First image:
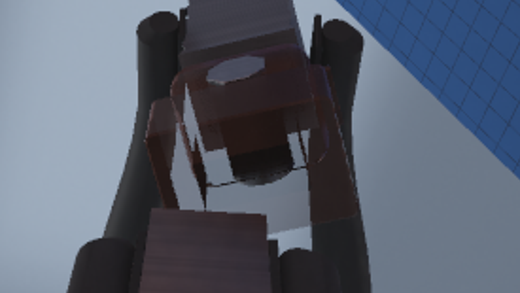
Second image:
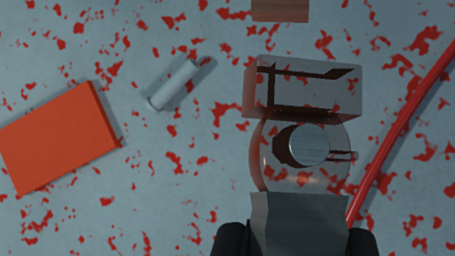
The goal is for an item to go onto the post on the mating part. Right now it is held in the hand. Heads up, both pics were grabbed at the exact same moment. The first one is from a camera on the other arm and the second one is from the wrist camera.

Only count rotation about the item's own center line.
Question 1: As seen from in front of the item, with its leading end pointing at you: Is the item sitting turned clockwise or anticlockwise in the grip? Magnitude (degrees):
17 degrees anticlockwise
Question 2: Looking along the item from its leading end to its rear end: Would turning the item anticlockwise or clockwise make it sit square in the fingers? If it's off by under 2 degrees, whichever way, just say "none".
clockwise
